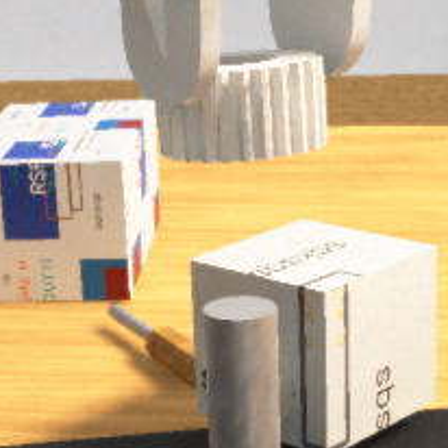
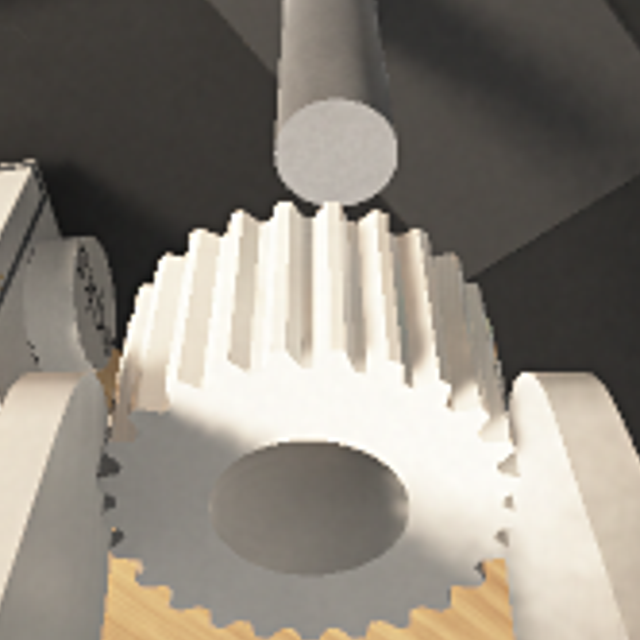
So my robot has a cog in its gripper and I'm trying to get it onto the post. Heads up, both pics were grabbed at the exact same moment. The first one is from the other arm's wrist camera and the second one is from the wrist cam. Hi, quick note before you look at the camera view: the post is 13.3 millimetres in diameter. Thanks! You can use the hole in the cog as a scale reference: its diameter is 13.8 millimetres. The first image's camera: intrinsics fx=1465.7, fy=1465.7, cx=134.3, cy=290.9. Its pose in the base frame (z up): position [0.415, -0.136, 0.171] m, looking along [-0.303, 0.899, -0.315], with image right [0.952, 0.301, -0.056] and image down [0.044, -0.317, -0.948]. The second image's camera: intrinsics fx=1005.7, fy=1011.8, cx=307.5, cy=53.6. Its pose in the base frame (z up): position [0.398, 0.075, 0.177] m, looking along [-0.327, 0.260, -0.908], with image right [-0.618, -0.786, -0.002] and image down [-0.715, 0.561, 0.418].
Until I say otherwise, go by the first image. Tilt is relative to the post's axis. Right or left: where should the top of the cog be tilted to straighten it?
right
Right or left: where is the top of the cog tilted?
left
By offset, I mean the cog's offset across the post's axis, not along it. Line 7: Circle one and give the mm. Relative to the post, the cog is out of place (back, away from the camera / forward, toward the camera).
Back, away from the camera, 3 mm
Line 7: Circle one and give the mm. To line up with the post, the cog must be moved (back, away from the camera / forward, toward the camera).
Forward, toward the camera, 3 mm
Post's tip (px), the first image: x=240, y=308
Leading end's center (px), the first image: x=243, y=146
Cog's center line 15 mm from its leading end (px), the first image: x=237, y=61
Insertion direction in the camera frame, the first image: [0.06, 0.95, 0.31]
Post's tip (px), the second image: x=336, y=154
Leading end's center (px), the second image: x=309, y=348
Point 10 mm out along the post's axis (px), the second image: x=338, y=206
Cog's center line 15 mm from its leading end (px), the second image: x=309, y=508
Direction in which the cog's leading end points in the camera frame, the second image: [0.00, -0.47, 0.88]
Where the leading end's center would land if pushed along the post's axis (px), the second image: x=310, y=162
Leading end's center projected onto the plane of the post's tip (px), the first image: x=248, y=303
